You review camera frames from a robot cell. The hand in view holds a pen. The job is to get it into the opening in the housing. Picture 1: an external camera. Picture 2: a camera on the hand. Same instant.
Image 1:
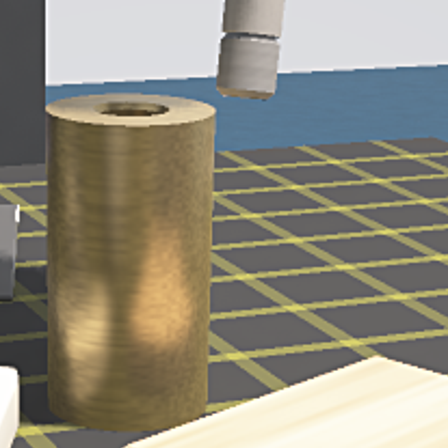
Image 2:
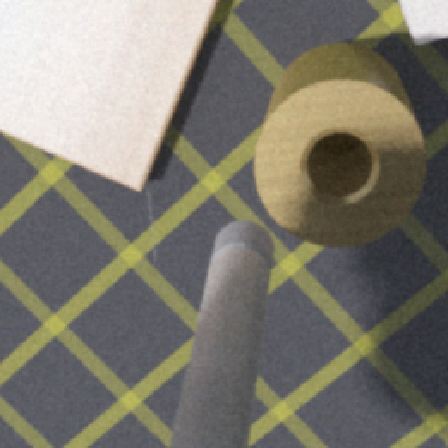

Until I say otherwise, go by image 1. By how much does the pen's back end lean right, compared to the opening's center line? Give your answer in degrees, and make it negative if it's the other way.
5
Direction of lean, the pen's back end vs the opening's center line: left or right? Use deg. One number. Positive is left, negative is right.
-5
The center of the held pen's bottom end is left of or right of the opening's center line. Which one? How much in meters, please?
0.0163 m right
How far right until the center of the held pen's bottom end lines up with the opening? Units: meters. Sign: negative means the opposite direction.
-0.0163
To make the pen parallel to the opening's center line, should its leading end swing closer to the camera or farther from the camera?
farther
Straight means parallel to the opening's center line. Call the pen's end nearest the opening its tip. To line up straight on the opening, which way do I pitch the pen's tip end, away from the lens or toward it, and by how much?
Away from the lens, 11°
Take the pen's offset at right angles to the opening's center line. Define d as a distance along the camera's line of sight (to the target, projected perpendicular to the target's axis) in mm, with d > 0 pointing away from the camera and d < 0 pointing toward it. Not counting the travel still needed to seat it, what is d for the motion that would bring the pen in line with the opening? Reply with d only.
-6.4
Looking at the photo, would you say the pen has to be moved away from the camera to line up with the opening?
No
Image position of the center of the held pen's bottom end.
x=244, y=97
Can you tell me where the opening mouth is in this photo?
x=130, y=109
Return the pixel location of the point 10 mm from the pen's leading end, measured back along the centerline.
x=252, y=26
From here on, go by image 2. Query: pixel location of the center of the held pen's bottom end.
x=245, y=244
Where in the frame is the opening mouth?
x=339, y=166
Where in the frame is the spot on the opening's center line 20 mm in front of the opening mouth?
x=340, y=200
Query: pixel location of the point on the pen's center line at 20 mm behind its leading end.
x=232, y=316
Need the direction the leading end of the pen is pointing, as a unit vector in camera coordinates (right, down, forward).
[0.12, -0.55, 0.82]
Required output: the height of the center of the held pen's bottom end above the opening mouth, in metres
0.0008
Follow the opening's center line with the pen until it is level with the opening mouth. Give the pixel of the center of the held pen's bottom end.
x=245, y=242
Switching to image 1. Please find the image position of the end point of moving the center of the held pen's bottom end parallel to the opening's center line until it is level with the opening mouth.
x=244, y=103
